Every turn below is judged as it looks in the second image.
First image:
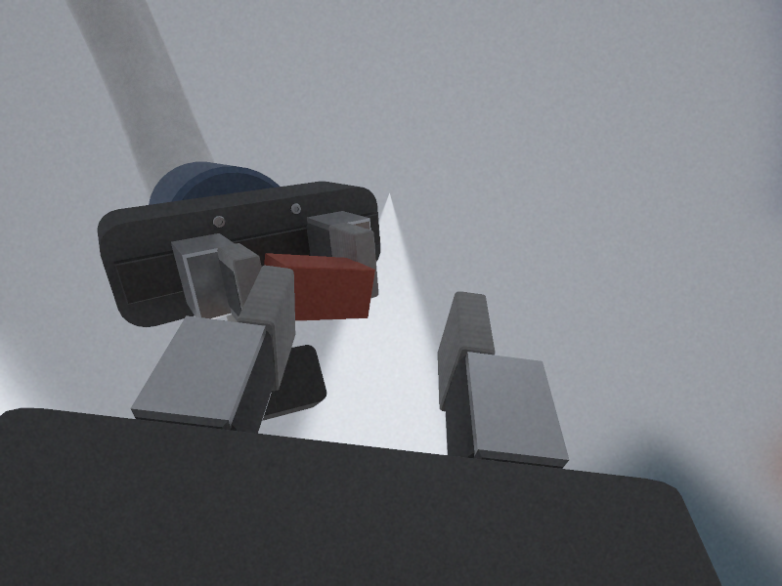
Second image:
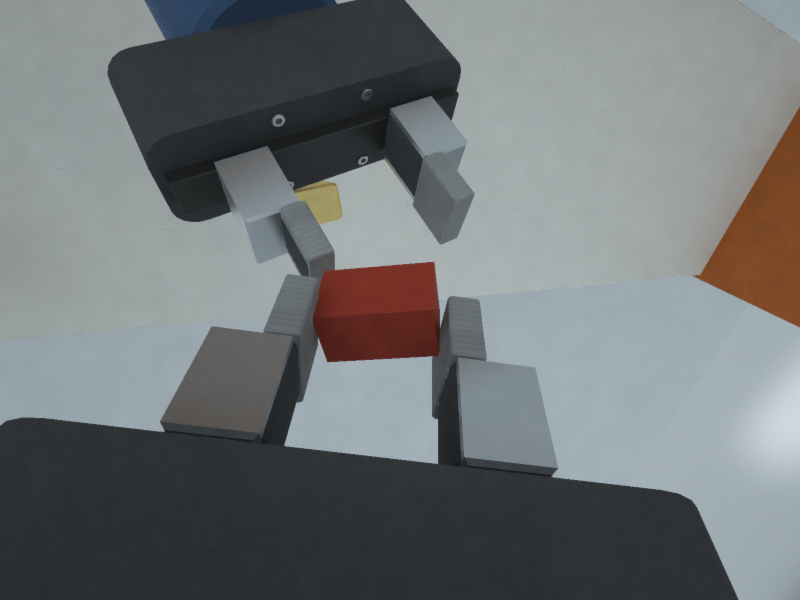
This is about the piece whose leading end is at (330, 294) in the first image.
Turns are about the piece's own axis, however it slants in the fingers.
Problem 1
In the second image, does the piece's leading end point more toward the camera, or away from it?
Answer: Away
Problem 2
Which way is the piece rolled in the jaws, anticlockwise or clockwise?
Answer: Anticlockwise
